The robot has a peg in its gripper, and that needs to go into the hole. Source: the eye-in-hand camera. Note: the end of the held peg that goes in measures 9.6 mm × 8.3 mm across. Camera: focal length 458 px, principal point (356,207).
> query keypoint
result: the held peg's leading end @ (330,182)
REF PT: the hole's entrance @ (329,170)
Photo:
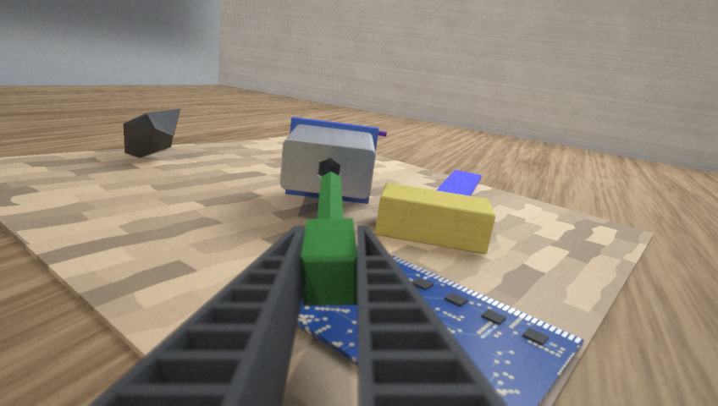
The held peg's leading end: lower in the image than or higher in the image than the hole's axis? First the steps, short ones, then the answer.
Leading end at (330,182), hole at (329,170)
Gap along the axis ≈ 15.1 mm
Pushed straight in, it lands at (332,173)
Its miss has a component of 3.7 px down in the image
Scale that way ≈ 2.15 px/mm
Offset = 3.7 / 2.15 = 1.7 mm
Answer: lower
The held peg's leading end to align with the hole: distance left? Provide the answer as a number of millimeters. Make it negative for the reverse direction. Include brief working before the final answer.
Leading end at (330,182), hole at (329,170)
Gap along the axis ≈ 15.1 mm
Pushed straight in, it lands at (332,173)
Its miss has a component of 3.5 px right
Scale that way ≈ 2.21 px/mm
Offset = 3.5 / 2.21 = 1.6 mm
Answer: 1.6
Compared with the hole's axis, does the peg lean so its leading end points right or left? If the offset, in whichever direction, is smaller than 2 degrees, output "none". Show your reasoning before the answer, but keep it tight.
Leading end at (330,182)
50 mm back along its center line: (330,224)
If it were straight, that would be at (322,223)
The difference has a component of 7.7 px right
At about 3.13 px/mm, that's 7.7 / 3.13 = 2.5 mm
Its tail end leans asin(2.5 / 50) = 3° that way, so its leading end points left
Answer: left
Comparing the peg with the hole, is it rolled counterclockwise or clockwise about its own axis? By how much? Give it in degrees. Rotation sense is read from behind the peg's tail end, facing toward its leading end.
counterclockwise, 7 degrees
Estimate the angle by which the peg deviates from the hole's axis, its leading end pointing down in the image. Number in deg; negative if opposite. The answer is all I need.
0
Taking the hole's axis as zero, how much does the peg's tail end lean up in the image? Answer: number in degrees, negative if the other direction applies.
0
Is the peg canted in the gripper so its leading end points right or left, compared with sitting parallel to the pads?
left
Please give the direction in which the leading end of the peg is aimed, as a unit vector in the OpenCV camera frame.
[-0.05, -0.32, 0.95]
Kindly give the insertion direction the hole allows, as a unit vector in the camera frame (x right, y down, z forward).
[0.00, -0.32, 0.95]
